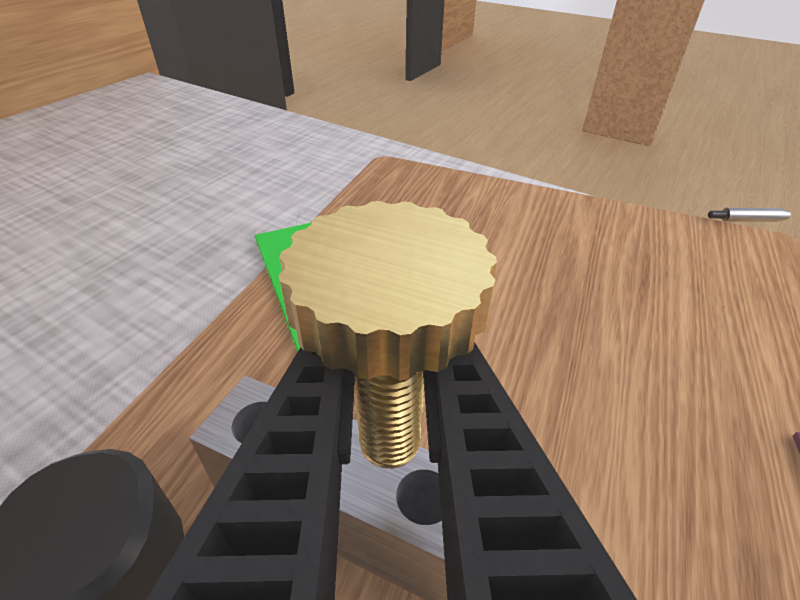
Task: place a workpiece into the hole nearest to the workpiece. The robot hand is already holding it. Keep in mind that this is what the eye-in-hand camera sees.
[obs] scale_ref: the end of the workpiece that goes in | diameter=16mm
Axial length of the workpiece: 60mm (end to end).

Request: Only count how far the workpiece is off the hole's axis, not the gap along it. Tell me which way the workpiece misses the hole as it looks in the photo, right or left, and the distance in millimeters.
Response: Left, 10.4 millimeters
